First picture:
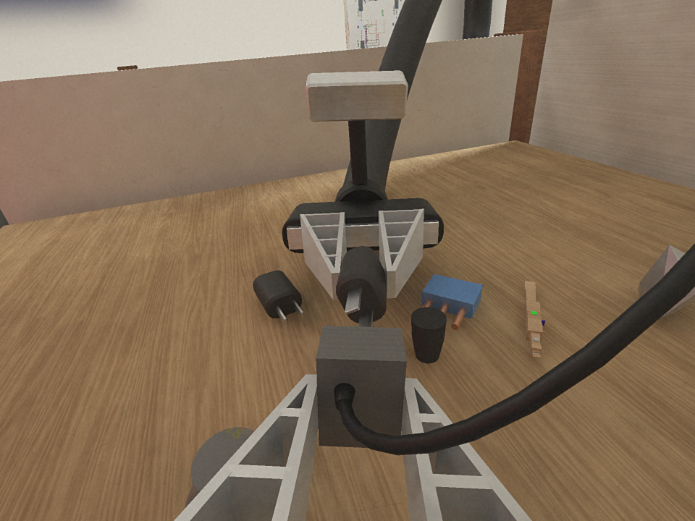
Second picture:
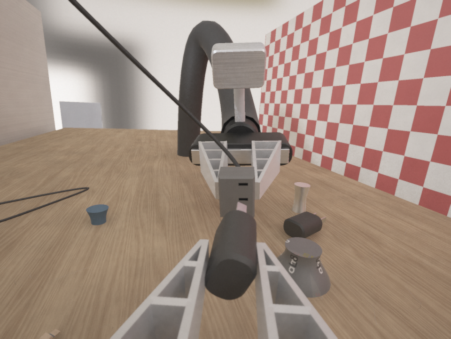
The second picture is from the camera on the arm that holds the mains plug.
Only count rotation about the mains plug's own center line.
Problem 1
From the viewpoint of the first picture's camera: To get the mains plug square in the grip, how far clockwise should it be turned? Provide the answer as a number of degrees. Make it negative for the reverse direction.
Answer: 23
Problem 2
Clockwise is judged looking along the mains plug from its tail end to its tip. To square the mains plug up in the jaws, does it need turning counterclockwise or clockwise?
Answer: counterclockwise
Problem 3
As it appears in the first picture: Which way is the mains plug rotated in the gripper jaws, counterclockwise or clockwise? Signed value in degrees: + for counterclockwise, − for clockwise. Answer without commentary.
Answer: 23
